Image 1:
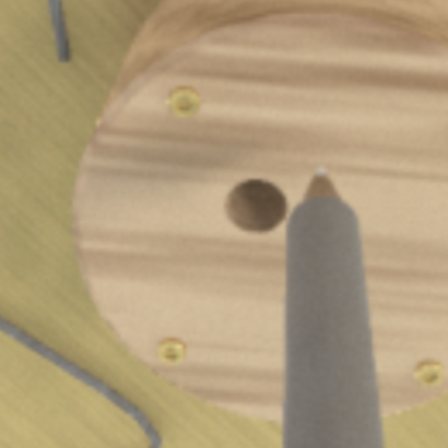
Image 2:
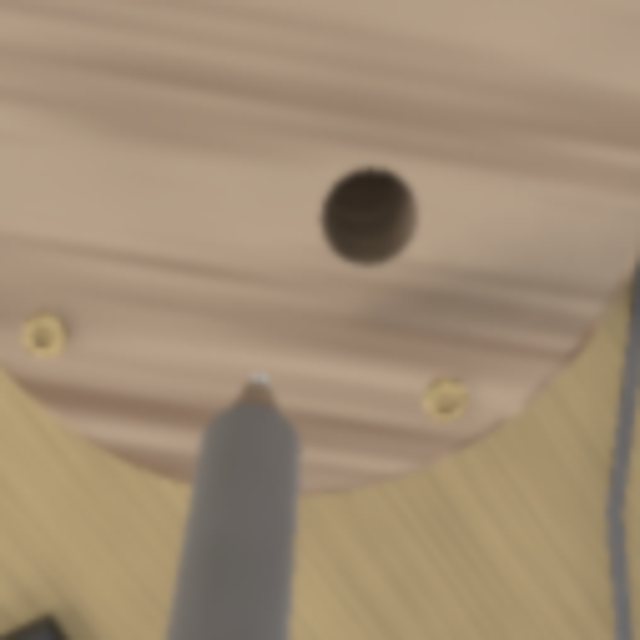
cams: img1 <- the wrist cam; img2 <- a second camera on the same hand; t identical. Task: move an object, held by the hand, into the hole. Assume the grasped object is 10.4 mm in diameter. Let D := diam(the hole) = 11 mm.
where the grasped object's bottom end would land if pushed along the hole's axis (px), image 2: (259, 339)
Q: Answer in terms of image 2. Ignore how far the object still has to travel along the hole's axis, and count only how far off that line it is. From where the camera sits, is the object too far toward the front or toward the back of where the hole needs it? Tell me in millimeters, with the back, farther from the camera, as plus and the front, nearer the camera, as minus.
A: +12.8 mm
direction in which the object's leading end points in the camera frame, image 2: [0.07, -0.58, 0.81]
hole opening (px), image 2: (369, 217)
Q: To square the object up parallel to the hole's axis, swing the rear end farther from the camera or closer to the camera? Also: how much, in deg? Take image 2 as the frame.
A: 3.4 degrees closer
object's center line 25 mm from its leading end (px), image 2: (247, 476)
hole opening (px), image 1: (256, 206)
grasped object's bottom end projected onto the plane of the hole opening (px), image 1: (321, 131)
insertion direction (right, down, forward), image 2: [0.03, -0.53, 0.85]
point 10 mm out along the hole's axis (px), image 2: (374, 241)
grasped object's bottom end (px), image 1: (320, 169)
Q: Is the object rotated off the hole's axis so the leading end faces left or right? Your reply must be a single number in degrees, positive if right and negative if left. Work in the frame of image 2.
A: +2.9
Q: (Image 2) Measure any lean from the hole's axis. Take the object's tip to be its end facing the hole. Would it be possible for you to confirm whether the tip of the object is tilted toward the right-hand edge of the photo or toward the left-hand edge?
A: It is tilted toward the right-hand edge.
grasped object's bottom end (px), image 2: (259, 376)
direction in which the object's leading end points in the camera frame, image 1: [-0.04, -0.35, 0.93]
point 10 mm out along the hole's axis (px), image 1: (251, 238)
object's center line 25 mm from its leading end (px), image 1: (324, 249)
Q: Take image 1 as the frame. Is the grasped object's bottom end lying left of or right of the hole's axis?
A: right
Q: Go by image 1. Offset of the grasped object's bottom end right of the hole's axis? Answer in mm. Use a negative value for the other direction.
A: +10.0
